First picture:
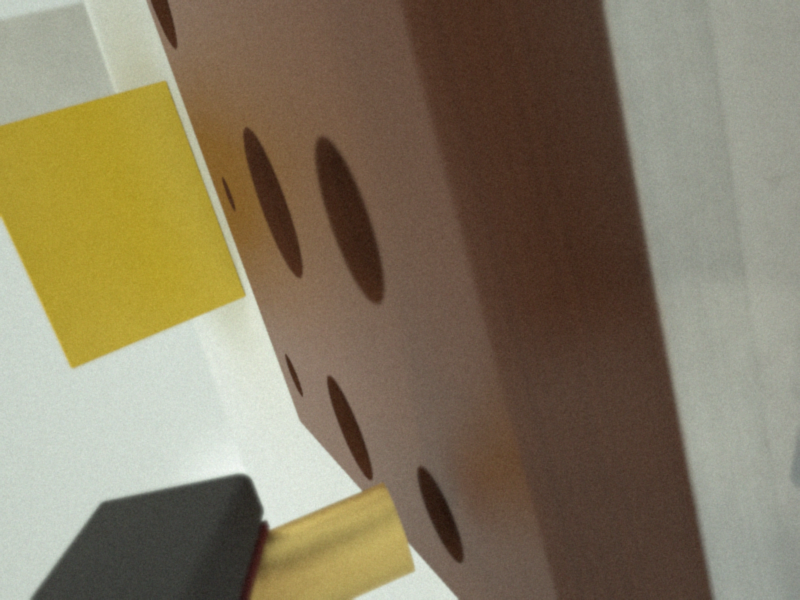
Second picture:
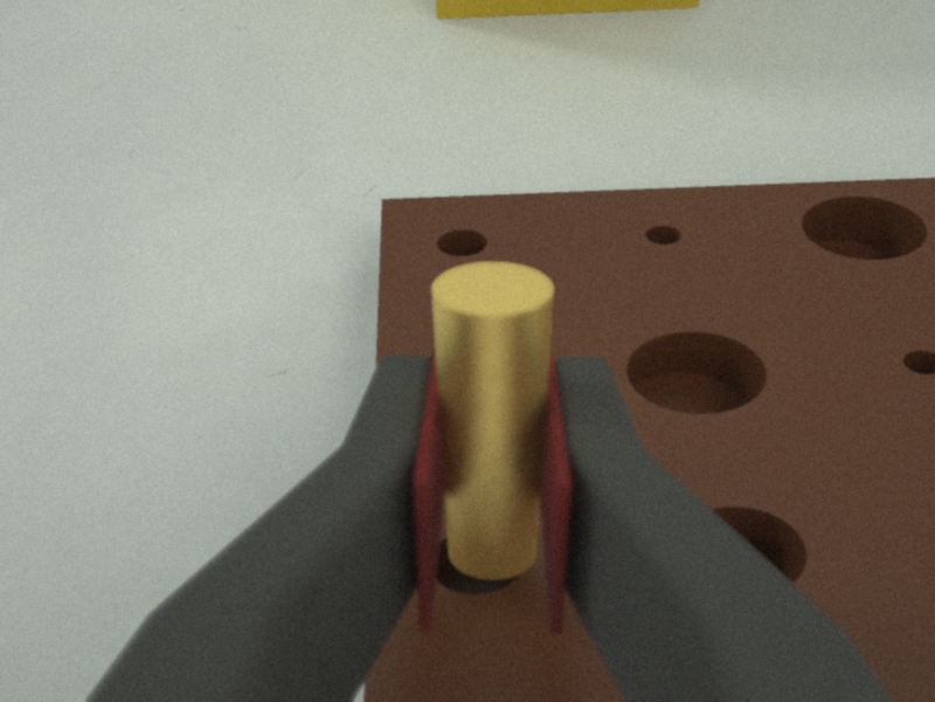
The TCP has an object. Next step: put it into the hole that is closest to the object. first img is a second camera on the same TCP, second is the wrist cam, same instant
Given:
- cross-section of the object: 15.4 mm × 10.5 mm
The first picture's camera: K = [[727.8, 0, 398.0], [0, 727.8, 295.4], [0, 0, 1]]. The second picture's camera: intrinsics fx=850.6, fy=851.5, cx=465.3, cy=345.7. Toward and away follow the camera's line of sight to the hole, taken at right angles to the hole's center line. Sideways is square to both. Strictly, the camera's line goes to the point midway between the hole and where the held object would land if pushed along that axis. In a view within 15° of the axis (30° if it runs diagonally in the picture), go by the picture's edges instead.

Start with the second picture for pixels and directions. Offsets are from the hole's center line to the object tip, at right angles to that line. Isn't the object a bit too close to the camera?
Yes
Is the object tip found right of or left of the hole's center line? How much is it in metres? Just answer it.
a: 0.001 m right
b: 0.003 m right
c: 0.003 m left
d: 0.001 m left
b
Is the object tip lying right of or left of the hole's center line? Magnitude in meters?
right, 0.003 m
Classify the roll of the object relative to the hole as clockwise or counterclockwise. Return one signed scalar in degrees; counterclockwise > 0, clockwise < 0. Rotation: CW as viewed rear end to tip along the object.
-4
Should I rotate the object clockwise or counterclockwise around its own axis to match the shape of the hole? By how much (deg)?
counterclockwise, 4°
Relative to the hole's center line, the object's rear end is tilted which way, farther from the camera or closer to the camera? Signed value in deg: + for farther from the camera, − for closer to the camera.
9
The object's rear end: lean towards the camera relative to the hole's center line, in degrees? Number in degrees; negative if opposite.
-9
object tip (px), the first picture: (398,527)
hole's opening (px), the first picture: (439,514)
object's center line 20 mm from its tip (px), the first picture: (272,581)
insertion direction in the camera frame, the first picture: [0.87, -0.37, 0.33]
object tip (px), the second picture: (492,552)
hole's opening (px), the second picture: (476,561)
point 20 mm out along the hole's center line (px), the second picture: (474,512)
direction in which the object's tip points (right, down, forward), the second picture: [0.02, 0.71, 0.70]
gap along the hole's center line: 0.007 m
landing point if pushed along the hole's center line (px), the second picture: (492,569)
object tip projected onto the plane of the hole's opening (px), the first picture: (440,504)
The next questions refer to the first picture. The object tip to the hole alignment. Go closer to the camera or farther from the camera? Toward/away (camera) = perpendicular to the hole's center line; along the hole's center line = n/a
farther
